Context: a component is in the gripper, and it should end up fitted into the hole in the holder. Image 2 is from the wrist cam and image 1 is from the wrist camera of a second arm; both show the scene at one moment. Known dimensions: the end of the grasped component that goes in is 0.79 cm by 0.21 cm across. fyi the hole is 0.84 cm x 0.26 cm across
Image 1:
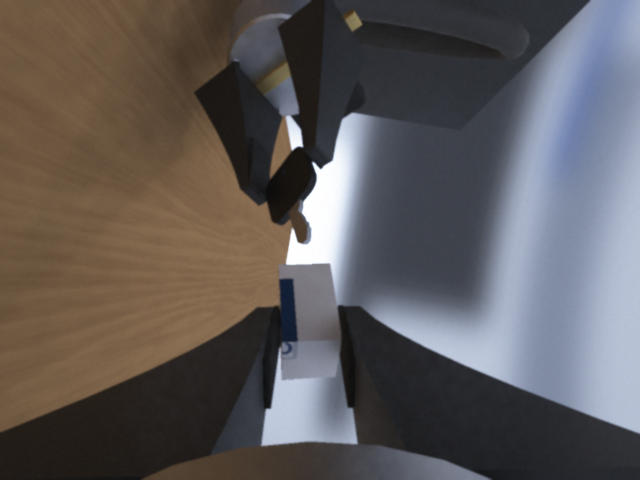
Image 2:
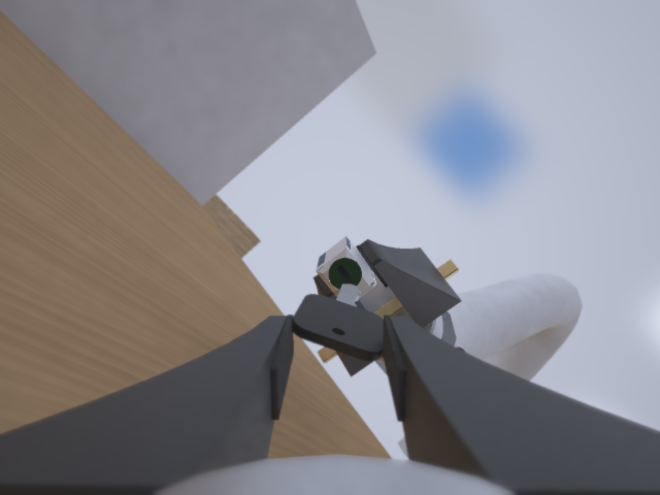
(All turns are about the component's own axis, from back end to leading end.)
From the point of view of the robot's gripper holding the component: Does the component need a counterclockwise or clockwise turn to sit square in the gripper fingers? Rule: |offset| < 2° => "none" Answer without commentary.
counterclockwise

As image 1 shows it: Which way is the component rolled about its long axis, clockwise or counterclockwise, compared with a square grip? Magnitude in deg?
16.9° counterclockwise

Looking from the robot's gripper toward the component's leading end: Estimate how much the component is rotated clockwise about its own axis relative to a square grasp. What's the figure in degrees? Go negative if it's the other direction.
16.9

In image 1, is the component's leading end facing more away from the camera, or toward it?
toward
